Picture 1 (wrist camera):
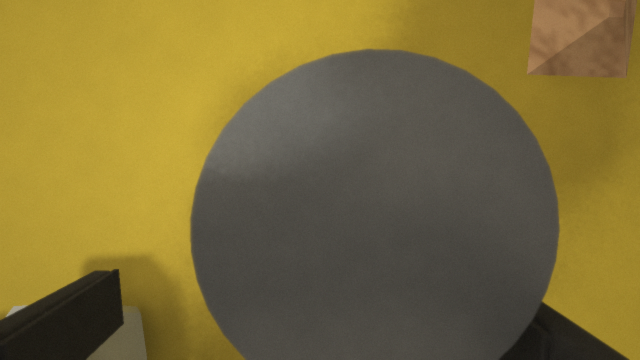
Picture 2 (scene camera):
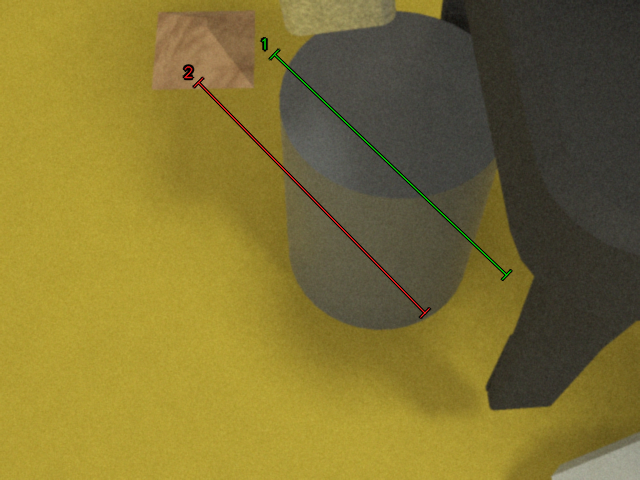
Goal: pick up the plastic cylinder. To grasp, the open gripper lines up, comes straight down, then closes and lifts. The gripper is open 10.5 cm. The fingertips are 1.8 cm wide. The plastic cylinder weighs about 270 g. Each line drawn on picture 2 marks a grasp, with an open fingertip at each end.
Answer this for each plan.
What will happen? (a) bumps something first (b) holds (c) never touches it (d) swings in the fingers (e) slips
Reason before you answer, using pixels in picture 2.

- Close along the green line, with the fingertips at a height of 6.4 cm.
Open fingertips: (274, 54) and (506, 275)
Way in: clear.
The fingers overlap it by 2.5 cm from their tips.
Width at the pads: 6.5 cm
Once gripped, the pads press on it head-on.
Weight: about 270 g
Center of mass: (385, 183), 0.3 cm horizontally from the middle of where it's gripped
The pads can hold that.
Answer: b
